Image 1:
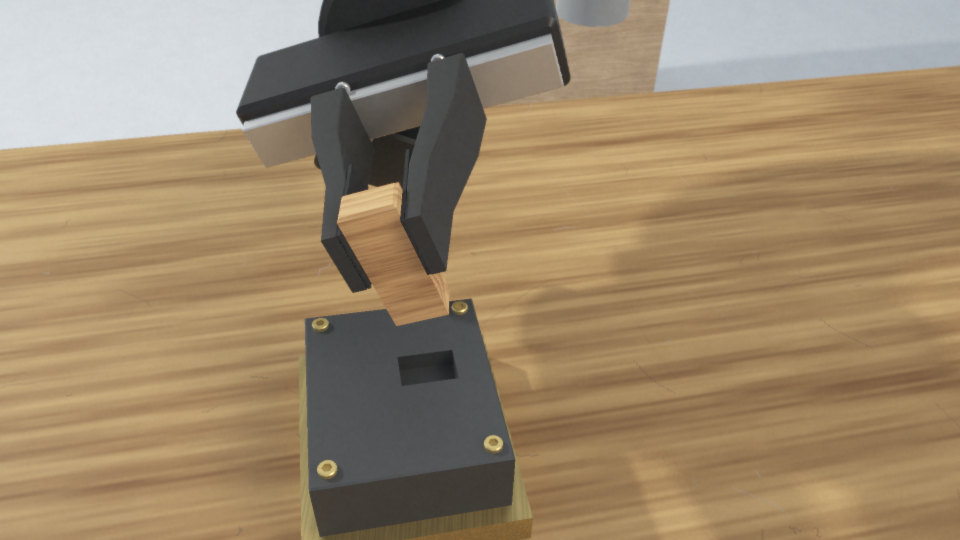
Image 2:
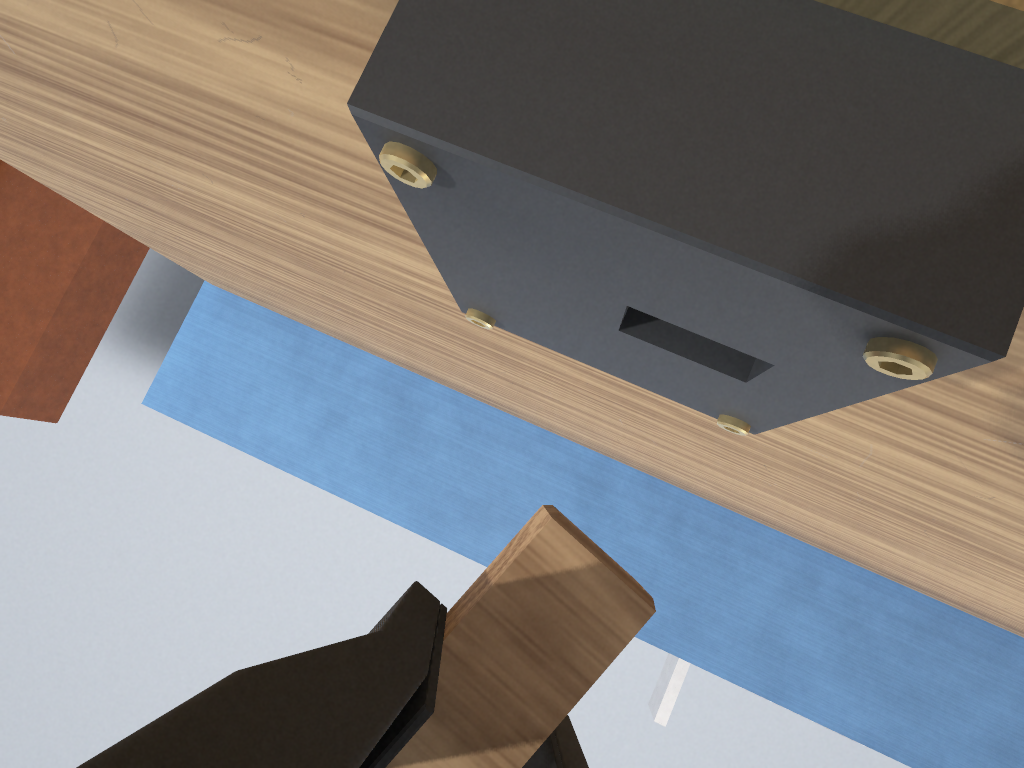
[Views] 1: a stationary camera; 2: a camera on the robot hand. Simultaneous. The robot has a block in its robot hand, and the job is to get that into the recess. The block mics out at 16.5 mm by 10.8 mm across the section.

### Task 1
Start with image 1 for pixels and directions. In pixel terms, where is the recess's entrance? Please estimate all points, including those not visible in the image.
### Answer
(427, 367)
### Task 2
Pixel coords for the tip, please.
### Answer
(424, 308)
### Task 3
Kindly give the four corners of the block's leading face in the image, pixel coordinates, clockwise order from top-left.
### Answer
(402, 303), (447, 292), (447, 314), (400, 325)
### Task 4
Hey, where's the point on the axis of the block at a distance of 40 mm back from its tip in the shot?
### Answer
(372, 211)
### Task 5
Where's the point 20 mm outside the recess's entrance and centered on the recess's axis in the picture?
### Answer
(425, 324)
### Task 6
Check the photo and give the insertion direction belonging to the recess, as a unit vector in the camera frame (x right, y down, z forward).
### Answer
[-0.02, 0.76, 0.65]
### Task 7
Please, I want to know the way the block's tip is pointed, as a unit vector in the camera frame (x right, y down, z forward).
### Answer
[0.29, 0.68, 0.67]
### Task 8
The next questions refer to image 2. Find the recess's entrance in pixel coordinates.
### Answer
(689, 346)
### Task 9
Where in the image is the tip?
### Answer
(600, 549)
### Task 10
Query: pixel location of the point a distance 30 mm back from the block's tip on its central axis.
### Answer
(439, 734)
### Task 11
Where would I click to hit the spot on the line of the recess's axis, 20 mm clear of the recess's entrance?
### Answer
(629, 491)
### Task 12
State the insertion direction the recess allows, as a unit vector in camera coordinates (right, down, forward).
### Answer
[0.41, -0.91, 0.11]
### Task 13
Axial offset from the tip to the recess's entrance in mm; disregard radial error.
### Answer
28.1 mm
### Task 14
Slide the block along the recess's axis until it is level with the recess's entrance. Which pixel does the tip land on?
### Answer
(684, 347)
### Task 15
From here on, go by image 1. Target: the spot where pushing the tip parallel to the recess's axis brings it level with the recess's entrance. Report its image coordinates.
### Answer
(427, 371)
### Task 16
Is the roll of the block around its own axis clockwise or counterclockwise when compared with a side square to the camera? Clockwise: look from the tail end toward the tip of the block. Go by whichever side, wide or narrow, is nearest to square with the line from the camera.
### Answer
Clockwise
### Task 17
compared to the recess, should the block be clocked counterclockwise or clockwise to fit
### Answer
counterclockwise
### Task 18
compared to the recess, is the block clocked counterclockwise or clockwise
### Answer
clockwise
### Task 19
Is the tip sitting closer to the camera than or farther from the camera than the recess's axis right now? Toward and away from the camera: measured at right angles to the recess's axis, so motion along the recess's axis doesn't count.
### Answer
Closer
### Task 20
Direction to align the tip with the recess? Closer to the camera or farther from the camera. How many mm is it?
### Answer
Farther, 1.6 mm
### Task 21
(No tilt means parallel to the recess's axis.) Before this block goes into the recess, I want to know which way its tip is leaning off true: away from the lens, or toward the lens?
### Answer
Away from the lens
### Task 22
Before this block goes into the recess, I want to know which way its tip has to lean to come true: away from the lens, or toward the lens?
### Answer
Toward the lens
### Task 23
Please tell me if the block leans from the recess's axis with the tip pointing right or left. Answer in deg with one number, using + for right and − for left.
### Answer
18.0
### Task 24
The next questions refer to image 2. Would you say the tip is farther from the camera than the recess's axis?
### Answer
Yes
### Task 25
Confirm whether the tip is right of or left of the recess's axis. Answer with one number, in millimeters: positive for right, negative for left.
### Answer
-0.5
